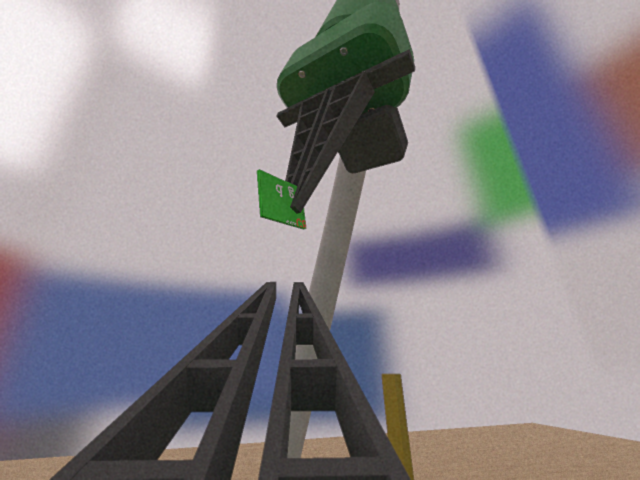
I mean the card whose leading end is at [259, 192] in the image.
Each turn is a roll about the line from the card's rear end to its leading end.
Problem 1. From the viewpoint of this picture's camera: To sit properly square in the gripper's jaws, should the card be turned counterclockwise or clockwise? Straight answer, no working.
Clockwise
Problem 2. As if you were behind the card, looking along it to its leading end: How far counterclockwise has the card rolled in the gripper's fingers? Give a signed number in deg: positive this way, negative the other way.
-9
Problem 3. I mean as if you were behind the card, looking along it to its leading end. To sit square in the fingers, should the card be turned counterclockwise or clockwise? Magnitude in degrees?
9° counterclockwise
